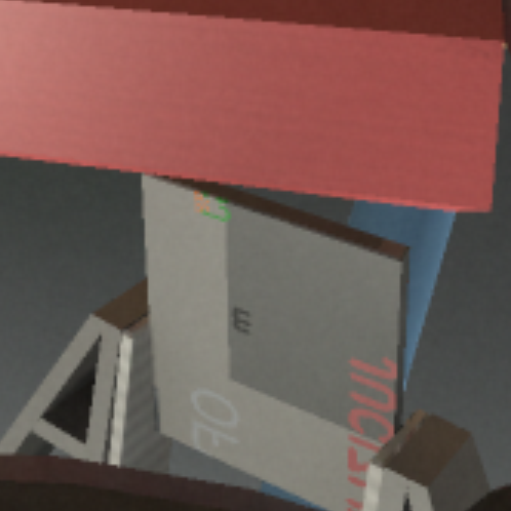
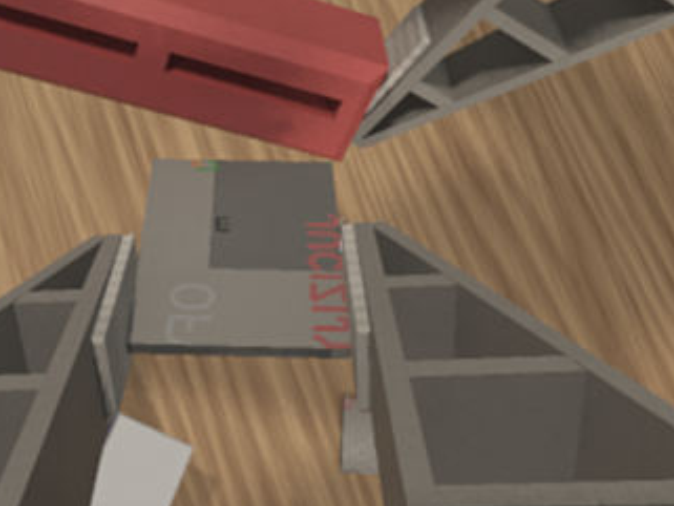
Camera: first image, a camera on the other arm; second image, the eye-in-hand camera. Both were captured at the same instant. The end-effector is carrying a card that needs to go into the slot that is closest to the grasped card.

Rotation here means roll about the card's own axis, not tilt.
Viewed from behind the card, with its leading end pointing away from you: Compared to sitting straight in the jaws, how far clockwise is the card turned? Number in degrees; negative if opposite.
+5
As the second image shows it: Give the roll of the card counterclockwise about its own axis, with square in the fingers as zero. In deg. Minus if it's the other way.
-5
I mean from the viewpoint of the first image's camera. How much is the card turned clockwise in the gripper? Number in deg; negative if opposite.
-5
